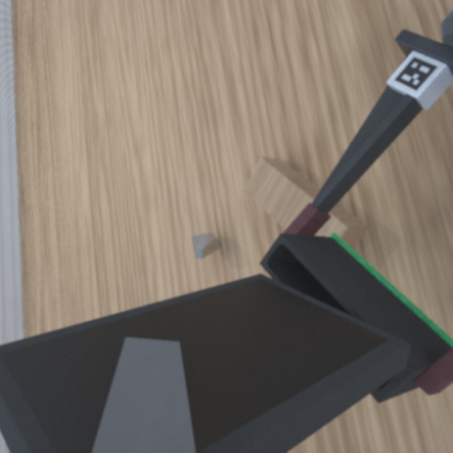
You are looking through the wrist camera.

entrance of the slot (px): [323, 308]
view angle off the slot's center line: 33°
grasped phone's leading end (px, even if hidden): [322, 314]
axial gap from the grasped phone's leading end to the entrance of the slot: 7.1 mm

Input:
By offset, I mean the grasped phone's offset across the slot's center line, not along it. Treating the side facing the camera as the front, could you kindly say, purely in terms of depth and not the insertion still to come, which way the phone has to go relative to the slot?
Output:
Toward the back

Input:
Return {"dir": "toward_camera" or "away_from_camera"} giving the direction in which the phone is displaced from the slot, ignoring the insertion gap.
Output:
{"dir": "toward_camera"}
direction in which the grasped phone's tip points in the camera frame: [0.80, -0.09, 0.60]

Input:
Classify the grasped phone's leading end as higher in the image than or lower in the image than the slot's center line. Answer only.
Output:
lower

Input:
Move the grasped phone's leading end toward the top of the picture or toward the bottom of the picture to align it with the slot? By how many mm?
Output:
up, 2.5 mm
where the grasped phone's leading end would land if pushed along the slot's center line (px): [331, 313]
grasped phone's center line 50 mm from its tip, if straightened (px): [237, 324]

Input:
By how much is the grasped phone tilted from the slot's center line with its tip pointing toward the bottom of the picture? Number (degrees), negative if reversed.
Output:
-9

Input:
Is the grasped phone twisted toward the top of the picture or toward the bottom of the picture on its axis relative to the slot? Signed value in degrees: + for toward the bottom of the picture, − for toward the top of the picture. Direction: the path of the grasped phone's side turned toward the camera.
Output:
-23

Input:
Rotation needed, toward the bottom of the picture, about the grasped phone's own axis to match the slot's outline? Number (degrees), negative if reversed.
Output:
23
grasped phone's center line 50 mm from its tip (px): [238, 349]
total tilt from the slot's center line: 10°
